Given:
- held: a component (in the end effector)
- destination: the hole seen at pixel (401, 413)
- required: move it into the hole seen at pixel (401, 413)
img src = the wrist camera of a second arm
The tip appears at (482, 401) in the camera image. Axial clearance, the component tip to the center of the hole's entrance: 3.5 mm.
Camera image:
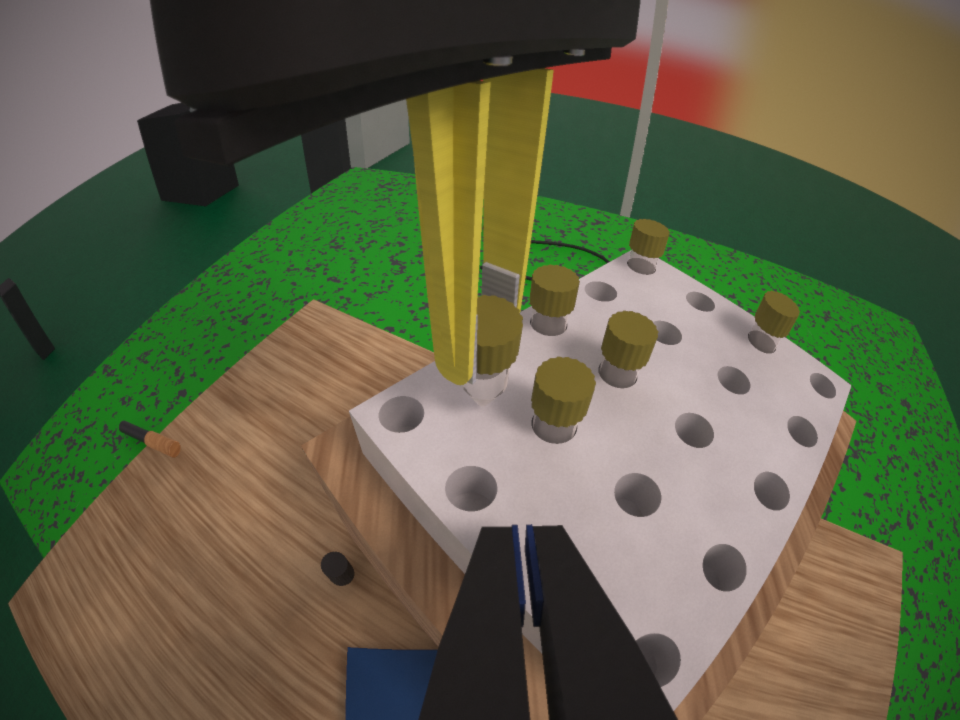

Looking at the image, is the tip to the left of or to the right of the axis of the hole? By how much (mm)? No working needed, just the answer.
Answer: right, 31.0 mm
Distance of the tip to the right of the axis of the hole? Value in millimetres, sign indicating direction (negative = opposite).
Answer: +31.0
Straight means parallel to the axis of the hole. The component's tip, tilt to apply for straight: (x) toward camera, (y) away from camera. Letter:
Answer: x
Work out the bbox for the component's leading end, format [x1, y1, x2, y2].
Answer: [477, 397, 487, 406]
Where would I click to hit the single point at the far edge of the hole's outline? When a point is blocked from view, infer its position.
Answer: (401, 396)
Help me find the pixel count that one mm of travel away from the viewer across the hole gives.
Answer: 2.1
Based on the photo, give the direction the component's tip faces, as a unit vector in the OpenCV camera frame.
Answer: [-0.03, 0.60, 0.80]
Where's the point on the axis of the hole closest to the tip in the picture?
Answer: (400, 408)
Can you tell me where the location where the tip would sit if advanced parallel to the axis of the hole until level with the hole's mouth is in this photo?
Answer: (482, 407)
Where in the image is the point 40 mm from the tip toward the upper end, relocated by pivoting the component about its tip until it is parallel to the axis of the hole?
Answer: (485, 320)
